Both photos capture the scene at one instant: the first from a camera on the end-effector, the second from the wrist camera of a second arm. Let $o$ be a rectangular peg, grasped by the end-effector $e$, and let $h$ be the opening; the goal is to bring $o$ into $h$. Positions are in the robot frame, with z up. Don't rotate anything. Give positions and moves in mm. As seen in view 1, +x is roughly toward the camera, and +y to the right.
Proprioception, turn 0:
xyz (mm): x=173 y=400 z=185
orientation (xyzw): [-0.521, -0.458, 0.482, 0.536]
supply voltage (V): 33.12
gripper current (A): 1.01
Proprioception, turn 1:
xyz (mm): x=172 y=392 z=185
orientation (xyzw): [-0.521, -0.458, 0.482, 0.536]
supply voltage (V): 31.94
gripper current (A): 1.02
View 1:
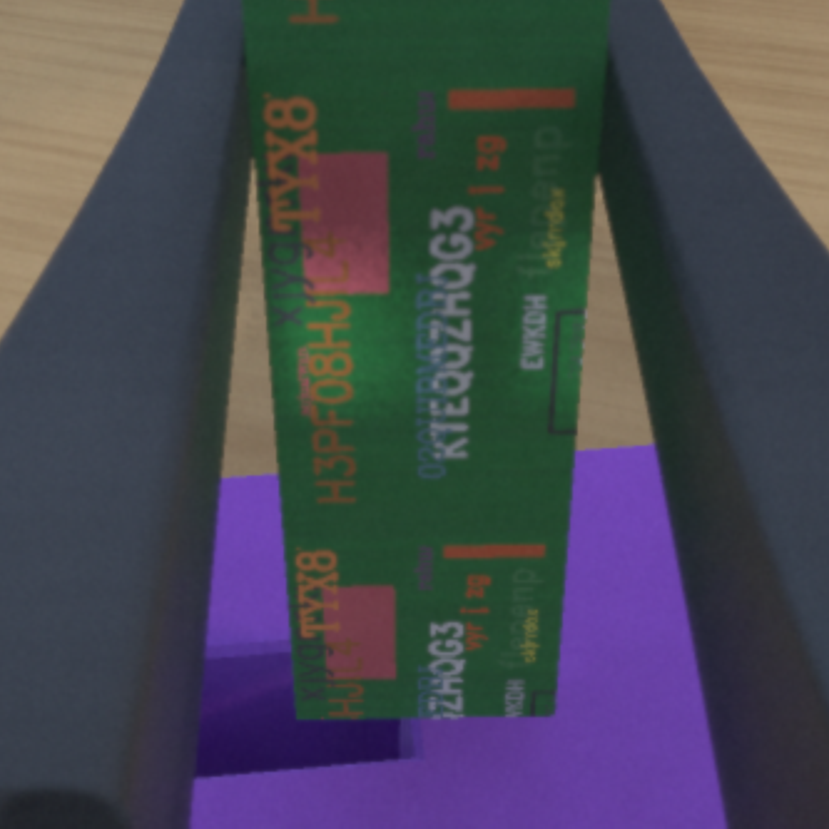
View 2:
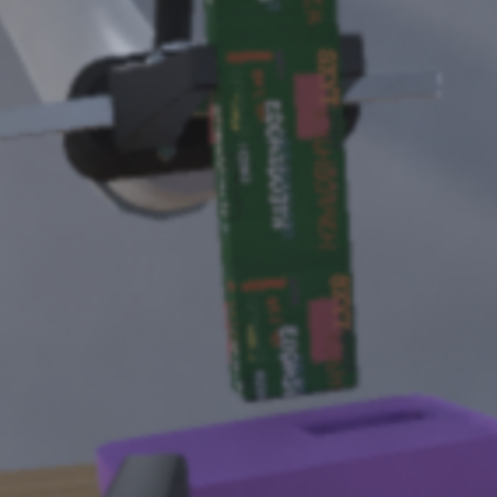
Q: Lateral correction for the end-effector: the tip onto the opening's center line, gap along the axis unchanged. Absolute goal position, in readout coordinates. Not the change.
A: x=168 y=376 z=185

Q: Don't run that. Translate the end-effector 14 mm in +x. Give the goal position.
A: x=186 y=392 z=185

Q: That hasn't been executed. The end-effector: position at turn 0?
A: x=173 y=400 z=185
